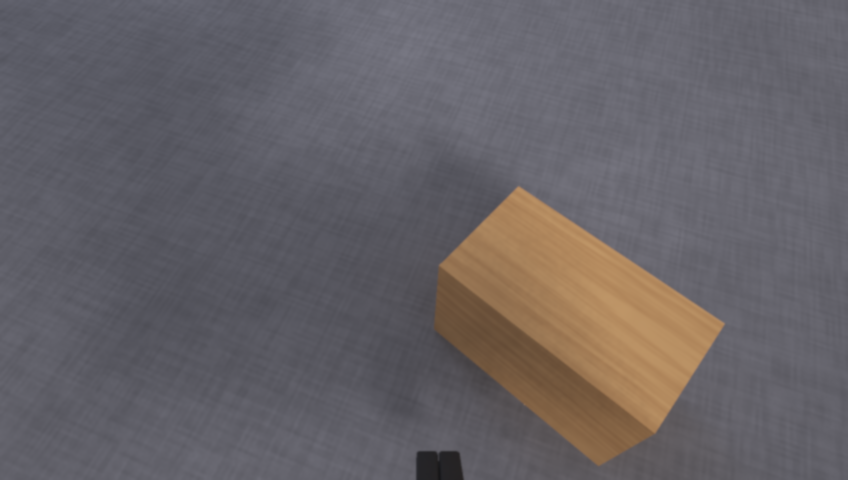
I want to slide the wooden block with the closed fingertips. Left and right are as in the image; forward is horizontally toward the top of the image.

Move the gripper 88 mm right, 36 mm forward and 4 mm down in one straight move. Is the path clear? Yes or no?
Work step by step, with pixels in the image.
Path of the gripper's tip: (437, 474) to (727, 349)
Height above the table: 22 mm to 18 mm
After 34 mm, a finger hits the wooden block at (572, 404).
Answer: No

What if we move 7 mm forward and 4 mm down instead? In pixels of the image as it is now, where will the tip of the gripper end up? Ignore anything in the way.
(436, 448)
